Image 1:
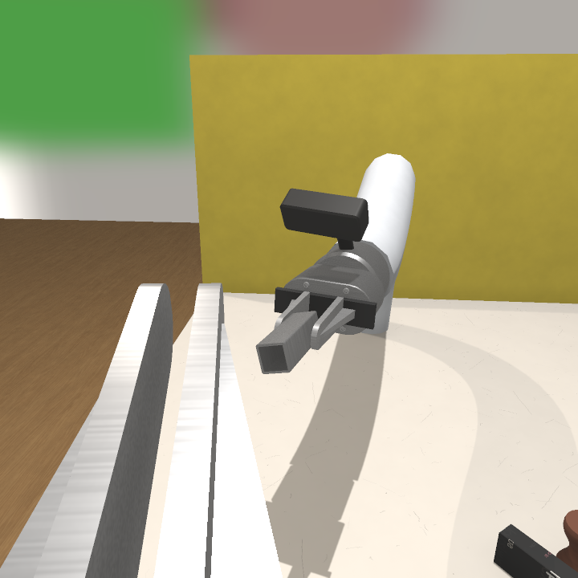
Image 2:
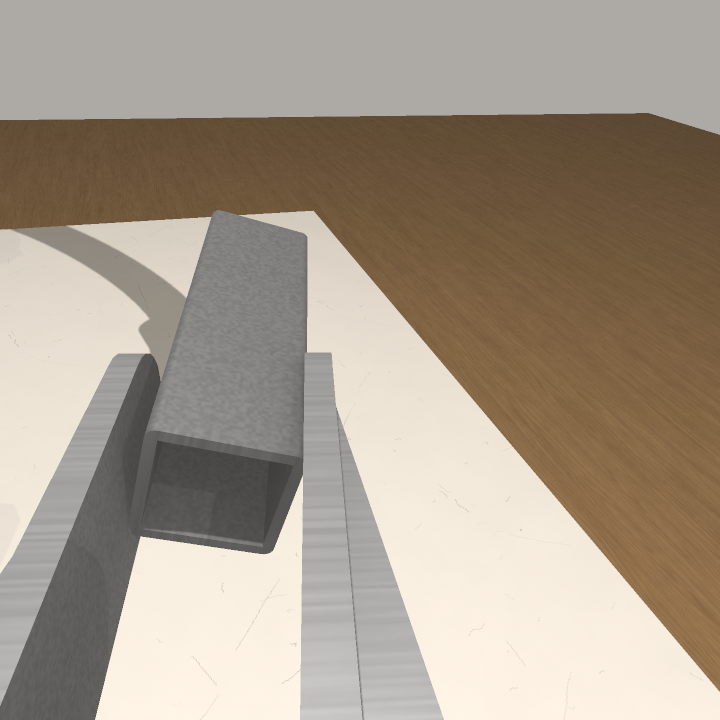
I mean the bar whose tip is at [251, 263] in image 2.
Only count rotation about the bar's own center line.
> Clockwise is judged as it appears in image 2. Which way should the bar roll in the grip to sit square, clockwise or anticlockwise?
anticlockwise

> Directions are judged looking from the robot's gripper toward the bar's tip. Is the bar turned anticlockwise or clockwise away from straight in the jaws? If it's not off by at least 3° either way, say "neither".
clockwise

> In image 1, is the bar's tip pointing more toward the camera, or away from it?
toward

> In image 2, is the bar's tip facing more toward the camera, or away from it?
away

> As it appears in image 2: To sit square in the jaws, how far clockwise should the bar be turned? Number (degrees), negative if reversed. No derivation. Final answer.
-16.2

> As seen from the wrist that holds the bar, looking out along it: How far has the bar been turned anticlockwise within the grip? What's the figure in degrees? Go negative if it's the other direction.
-16.2
